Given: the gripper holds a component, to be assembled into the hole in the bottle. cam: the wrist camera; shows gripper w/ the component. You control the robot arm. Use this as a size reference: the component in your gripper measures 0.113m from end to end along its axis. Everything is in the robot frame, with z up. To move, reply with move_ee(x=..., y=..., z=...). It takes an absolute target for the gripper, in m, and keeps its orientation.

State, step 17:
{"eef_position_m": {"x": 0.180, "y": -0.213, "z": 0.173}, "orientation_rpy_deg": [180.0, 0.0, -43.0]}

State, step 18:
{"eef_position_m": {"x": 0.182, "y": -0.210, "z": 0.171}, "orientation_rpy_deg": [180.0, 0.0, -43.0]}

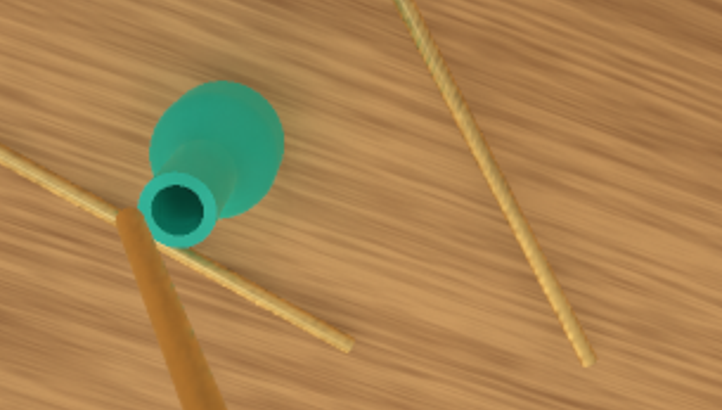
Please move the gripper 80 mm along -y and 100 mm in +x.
move_ee(x=0.282, y=-0.290, z=0.171)
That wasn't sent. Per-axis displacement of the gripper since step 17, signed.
{"x": 0.002, "y": 0.003, "z": -0.002}
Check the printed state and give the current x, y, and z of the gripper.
{"x": 0.182, "y": -0.210, "z": 0.171}
